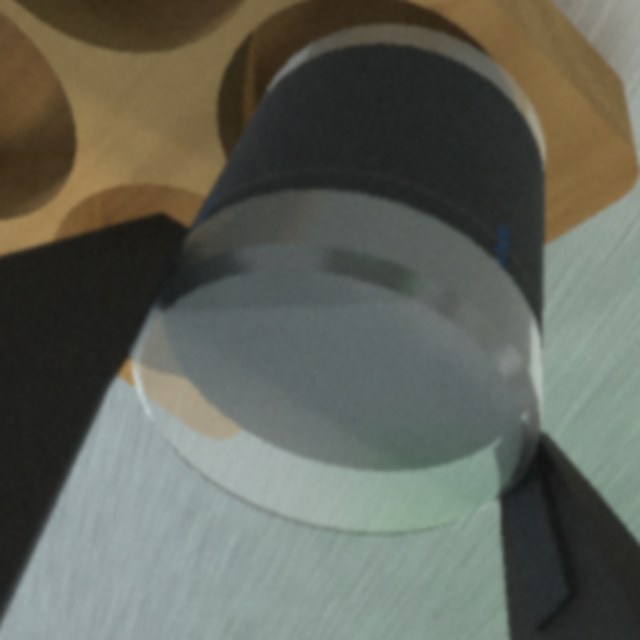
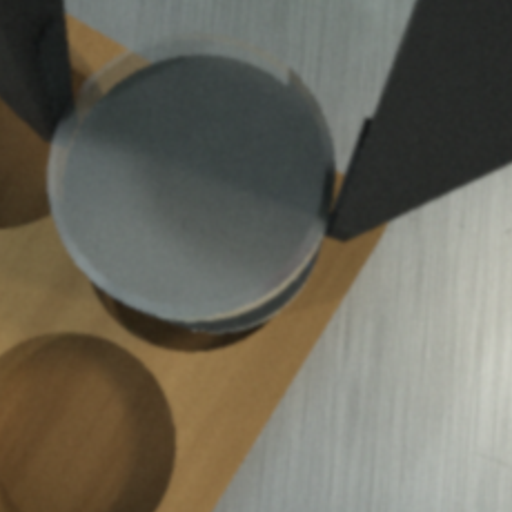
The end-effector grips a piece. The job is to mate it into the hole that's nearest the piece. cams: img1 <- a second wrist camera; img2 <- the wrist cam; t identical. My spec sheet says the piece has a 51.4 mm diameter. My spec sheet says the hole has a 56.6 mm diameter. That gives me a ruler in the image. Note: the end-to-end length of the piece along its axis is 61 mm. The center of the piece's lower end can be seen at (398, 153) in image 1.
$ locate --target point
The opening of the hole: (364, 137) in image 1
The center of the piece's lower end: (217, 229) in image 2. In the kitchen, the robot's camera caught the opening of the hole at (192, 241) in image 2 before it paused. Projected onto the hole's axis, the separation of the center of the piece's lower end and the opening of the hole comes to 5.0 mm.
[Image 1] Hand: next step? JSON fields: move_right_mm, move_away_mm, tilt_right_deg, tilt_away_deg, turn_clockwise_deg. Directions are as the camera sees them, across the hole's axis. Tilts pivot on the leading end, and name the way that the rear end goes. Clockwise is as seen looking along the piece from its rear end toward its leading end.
{"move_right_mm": -6.7, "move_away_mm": 2.0, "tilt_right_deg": 1, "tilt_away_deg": -1, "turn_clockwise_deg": 0}
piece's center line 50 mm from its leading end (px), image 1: (342, 356)
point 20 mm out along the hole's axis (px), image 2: (184, 226)
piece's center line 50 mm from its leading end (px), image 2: (194, 183)
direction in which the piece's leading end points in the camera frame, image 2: [0.11, 0.10, 0.99]
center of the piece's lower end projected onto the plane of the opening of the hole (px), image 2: (218, 233)
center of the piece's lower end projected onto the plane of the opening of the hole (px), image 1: (401, 138)
